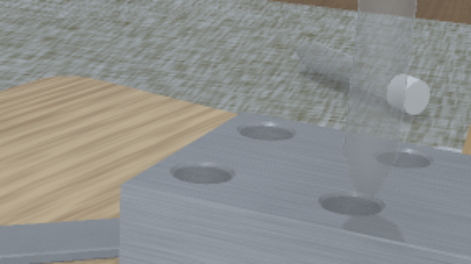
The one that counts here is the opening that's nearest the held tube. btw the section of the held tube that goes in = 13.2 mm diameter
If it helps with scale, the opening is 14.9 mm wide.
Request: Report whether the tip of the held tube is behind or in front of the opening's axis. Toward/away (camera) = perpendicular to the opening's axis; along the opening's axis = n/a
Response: In front

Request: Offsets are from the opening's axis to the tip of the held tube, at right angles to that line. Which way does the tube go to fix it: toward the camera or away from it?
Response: Away from the camera, 3.2 mm.

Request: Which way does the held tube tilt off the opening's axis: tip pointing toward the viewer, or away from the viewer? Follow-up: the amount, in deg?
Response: 2 degrees away

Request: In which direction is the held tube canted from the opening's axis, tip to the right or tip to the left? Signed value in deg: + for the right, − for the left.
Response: -1

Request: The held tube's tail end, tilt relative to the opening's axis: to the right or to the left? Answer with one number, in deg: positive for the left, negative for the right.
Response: -1
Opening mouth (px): [351, 203]
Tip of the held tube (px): [365, 199]
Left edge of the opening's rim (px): [321, 200]
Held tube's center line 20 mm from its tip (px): [374, 121]
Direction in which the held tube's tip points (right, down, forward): [-0.11, 0.91, 0.41]
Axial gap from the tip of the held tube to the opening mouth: 0.0025 m
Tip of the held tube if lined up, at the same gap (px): [352, 193]
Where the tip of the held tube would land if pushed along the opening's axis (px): [364, 209]
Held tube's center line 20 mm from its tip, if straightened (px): [372, 121]
